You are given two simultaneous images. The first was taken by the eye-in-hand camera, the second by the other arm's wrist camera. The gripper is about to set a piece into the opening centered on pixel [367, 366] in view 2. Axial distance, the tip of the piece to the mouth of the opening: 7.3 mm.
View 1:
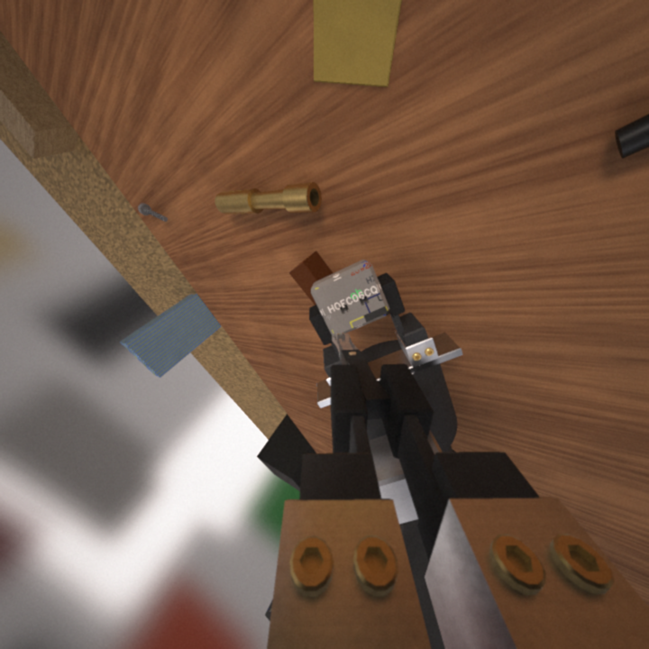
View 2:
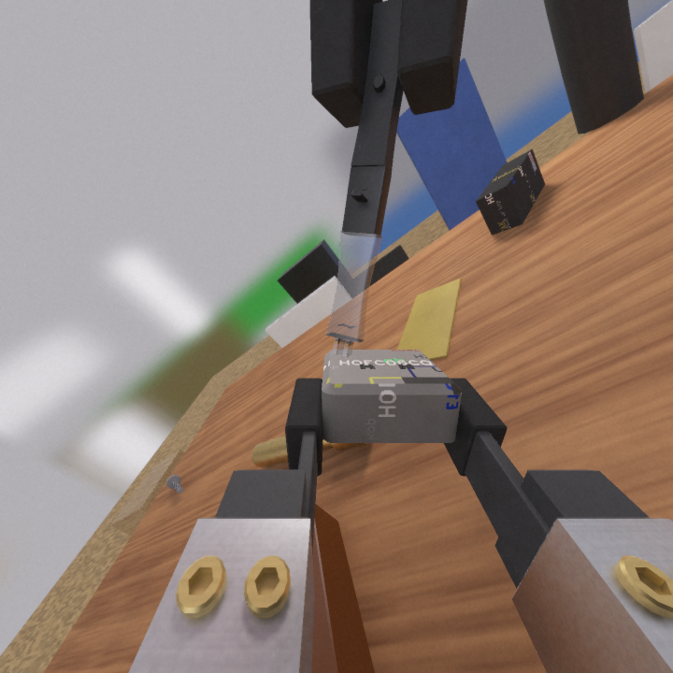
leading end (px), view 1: [339, 335]
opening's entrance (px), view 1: [344, 309]
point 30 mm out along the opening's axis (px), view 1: [348, 327]
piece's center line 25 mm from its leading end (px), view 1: [348, 351]
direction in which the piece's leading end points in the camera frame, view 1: [-0.09, -0.26, 0.96]
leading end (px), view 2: [342, 354]
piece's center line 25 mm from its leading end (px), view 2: [358, 253]
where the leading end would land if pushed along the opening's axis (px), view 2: [341, 380]
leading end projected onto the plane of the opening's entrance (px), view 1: [339, 330]
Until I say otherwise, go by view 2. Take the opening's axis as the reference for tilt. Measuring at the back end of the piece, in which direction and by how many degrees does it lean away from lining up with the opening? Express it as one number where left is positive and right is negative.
-8°
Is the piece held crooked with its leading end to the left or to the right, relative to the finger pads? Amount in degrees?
5 degrees left
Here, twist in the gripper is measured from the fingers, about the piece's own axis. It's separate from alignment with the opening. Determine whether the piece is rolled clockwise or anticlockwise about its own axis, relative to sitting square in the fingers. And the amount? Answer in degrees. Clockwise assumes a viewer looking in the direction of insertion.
Can't tell exactly from this view: probably between 5 degrees clockwise and 27 degrees anticlockwise. I'd look again from closer, or from another side.
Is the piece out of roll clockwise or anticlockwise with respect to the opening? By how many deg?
Unclear from this view: somewhere between 41 degrees clockwise and 9 degrees clockwise. I'd look again from closer, or from another side.
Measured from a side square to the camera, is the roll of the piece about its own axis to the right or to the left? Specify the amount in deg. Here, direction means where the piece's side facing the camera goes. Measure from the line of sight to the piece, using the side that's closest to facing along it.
Hard to tell from this view: probably between 36 degrees left and 4 degrees left. I'd look again from closer, or from another side.
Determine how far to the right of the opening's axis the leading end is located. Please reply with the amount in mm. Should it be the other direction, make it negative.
-7.0
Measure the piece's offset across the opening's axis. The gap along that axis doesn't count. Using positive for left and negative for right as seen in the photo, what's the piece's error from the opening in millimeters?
+7.0 mm
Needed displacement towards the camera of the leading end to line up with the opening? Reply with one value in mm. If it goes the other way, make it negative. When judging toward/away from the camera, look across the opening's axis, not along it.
-11.0
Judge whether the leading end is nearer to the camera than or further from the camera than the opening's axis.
nearer
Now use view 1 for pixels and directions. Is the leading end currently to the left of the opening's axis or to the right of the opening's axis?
left
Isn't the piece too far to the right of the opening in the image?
No
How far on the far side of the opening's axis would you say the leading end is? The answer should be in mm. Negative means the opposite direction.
12.1
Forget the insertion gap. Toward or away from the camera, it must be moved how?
Toward the camera
